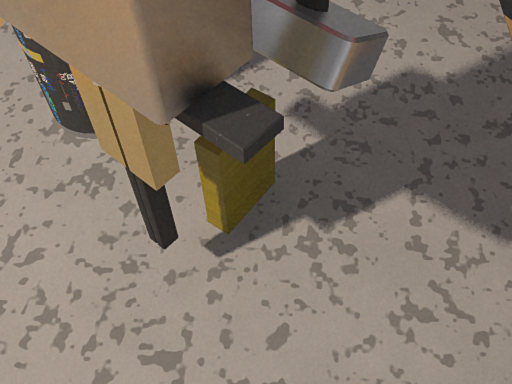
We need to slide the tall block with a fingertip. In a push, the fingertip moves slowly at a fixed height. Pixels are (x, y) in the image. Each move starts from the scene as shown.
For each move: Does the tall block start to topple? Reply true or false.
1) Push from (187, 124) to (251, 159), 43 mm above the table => true
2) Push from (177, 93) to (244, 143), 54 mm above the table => true
